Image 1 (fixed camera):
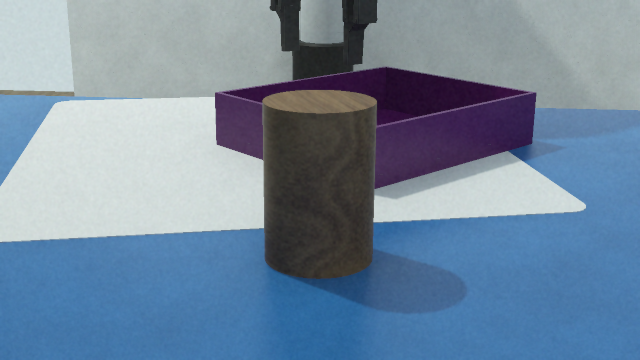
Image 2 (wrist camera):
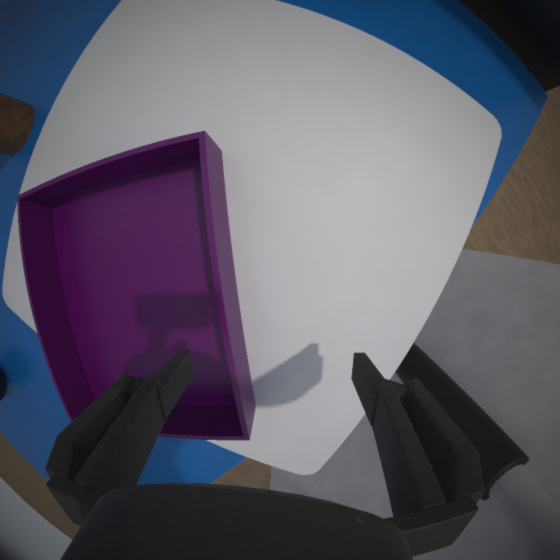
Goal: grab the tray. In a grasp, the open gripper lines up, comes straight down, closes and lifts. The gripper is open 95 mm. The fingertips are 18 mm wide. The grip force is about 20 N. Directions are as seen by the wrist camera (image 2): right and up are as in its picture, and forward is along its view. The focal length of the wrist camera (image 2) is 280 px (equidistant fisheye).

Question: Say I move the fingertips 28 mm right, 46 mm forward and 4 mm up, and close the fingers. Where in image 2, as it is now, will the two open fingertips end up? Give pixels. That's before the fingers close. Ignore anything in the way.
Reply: (245, 342) and (372, 341)

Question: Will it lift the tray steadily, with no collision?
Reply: No

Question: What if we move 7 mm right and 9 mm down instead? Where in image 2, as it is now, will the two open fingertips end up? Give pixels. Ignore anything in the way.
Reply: (204, 379) and (363, 380)

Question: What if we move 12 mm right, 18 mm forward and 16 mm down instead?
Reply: (218, 380) and (362, 380)

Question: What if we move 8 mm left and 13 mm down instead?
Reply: (180, 383) and (337, 388)

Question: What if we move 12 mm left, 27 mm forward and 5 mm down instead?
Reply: (187, 358) and (324, 361)
